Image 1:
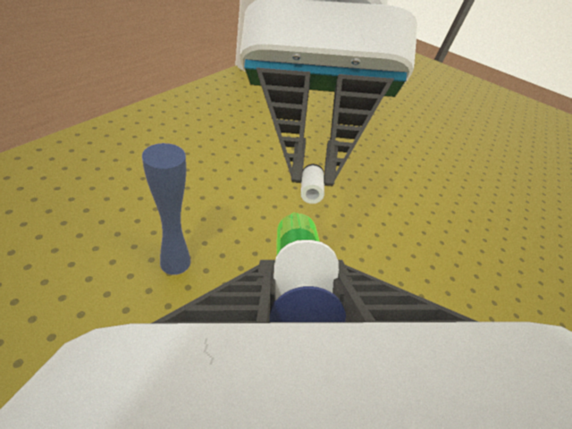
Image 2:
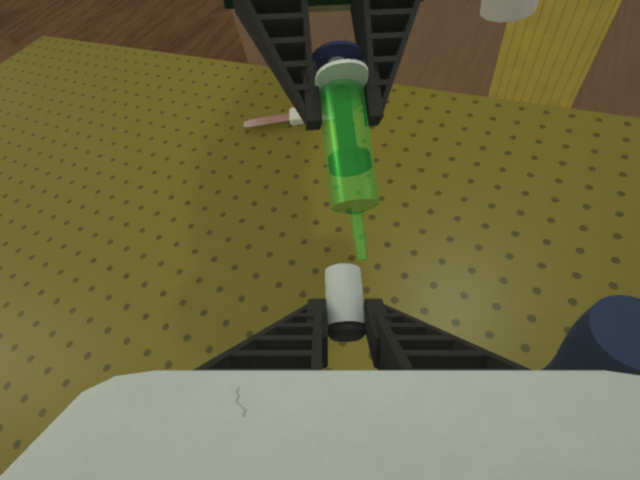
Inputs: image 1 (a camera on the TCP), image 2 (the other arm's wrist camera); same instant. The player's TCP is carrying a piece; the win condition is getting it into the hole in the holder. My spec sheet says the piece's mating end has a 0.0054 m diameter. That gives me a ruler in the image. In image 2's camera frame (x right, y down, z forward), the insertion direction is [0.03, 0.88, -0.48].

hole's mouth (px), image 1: (312, 194)
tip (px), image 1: (294, 215)
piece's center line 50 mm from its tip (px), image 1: (299, 257)
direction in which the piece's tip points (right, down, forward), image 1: [-0.02, -0.36, 0.93]
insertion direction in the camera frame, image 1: [0.08, -0.63, 0.77]
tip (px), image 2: (362, 259)
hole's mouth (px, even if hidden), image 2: (342, 270)
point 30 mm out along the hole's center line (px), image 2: (338, 203)
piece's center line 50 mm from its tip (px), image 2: (347, 145)
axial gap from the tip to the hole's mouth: 8.9 mm
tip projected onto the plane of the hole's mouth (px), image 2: (364, 280)
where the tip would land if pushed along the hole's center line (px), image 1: (295, 206)

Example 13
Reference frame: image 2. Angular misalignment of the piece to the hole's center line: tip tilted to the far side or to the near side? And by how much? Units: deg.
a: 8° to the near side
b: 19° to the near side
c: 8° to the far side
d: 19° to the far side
d

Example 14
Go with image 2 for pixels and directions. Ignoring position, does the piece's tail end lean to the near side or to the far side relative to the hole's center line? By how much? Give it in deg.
near side, 19°

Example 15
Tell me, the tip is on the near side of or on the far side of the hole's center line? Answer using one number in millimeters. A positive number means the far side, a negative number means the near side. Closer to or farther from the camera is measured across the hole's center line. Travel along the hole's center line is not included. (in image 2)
10.7

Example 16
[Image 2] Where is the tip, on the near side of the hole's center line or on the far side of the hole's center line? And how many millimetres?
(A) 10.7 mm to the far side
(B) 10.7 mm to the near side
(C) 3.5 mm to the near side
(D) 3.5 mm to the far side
A

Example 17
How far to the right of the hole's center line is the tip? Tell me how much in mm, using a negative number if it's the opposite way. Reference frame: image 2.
8.0

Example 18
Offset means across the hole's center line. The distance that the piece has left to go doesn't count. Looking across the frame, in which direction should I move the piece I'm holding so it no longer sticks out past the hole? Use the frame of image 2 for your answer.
To the left.

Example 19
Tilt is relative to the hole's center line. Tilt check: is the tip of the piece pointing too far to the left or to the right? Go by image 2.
right

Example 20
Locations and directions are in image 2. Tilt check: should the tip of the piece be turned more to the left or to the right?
left

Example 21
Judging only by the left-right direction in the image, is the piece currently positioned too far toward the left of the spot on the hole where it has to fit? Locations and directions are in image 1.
Yes

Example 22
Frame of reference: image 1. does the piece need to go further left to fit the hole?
no
